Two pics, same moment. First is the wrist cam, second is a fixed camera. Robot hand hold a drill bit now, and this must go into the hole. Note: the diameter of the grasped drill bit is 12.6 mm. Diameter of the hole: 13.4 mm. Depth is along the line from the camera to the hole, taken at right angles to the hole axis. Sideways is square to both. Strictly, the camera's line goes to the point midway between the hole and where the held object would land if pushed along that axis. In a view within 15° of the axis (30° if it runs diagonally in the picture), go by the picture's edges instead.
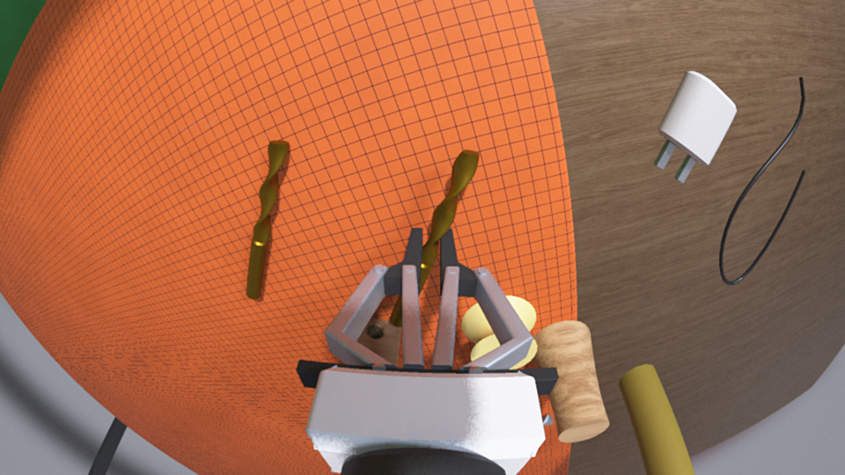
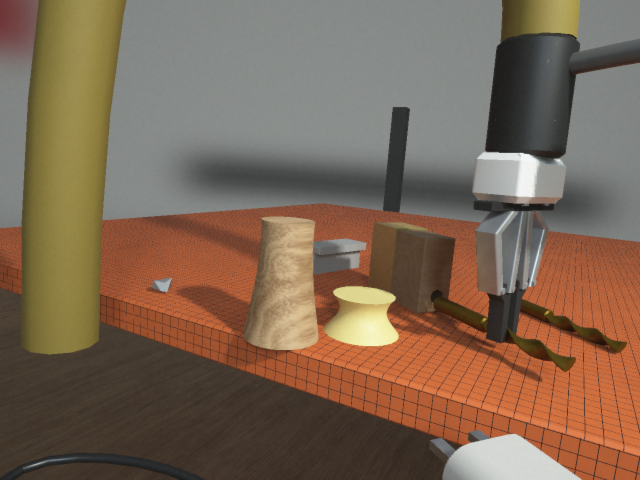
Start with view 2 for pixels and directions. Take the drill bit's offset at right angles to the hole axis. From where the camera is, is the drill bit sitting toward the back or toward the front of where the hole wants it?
front
